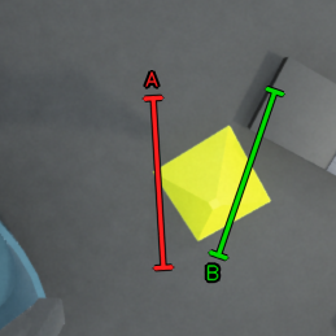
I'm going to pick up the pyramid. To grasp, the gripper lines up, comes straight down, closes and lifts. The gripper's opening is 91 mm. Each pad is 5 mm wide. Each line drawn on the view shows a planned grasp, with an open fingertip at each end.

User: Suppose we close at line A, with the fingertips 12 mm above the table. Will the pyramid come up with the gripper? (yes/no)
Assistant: no
